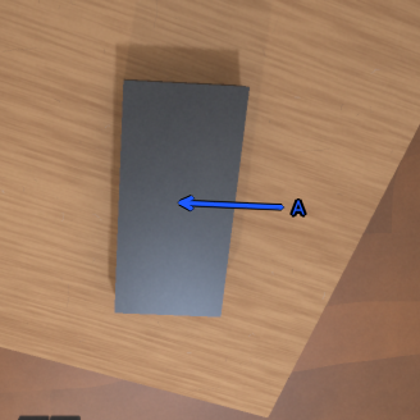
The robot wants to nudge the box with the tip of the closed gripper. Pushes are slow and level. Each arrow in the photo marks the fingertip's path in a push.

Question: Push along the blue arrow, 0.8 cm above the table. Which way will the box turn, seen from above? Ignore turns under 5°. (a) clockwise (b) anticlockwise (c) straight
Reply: c

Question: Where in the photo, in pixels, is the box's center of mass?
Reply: (174, 203)

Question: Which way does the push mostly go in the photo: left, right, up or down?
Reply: left
